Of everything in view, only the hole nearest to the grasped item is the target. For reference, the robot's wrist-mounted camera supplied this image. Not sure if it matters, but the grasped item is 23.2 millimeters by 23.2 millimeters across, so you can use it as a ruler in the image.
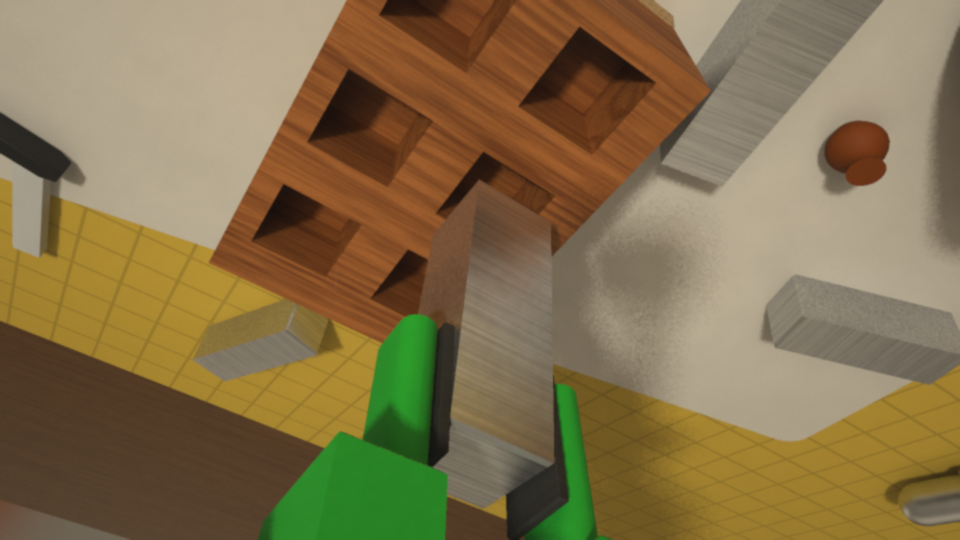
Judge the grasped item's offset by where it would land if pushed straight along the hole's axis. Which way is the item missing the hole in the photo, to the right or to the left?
It's missing it to the left.

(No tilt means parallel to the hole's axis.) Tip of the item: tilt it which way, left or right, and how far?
2.7° to the left

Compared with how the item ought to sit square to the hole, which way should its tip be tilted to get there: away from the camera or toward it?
Away from the camera

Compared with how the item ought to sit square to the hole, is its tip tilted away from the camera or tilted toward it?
Toward it

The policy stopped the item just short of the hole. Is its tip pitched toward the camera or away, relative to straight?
Its tip is pitched toward the camera.

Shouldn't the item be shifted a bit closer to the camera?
Yes
